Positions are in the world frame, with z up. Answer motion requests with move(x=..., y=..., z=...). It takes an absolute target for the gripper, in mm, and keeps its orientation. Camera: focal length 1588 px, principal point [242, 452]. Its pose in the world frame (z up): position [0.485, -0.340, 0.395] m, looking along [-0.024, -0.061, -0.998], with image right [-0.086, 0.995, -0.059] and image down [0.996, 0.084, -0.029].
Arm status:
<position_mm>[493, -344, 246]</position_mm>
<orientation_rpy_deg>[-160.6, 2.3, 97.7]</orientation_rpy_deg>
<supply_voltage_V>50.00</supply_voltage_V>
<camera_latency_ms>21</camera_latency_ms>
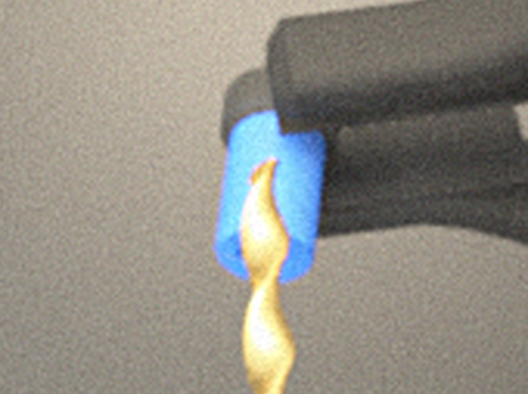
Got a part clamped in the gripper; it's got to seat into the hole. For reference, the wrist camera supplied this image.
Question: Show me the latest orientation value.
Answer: [-160.6, 2.3, 97.7]

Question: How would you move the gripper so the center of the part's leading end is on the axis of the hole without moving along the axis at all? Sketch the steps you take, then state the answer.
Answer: Now at [493, -344, 246]
Move by [7, 0, -14]
x: 493 + 7 = 500
y: -344 + 0 = -344
z: 246 - 14 = 232
Answer: move(x=500, y=-344, z=232)

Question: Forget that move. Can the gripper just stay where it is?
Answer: move(x=493, y=-344, z=246)
